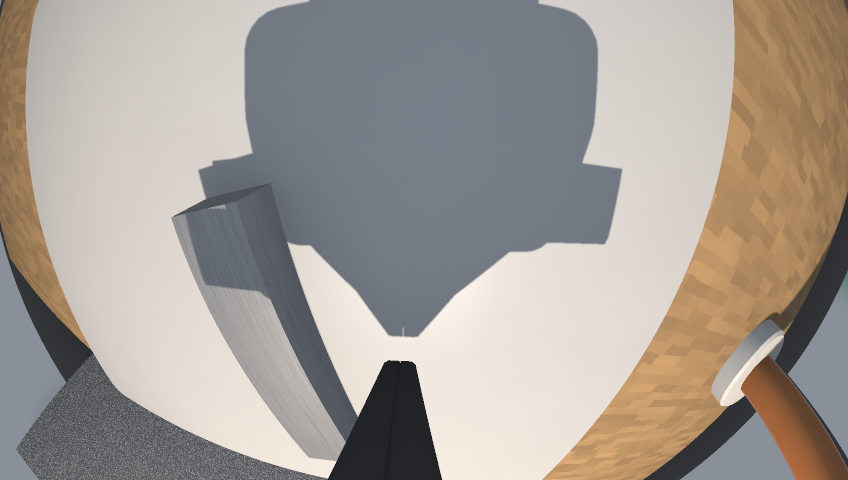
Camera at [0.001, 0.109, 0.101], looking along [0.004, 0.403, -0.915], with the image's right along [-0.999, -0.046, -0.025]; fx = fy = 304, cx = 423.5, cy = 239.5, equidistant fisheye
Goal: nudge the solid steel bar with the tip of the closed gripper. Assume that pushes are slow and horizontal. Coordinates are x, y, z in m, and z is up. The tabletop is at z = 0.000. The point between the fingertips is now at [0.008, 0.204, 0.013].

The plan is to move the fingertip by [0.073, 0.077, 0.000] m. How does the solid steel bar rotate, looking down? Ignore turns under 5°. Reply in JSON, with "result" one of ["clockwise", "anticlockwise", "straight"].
{"result": "clockwise"}

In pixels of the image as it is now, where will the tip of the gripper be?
[284, 429]

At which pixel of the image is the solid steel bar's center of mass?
[285, 362]

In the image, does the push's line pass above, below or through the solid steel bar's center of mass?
Below it
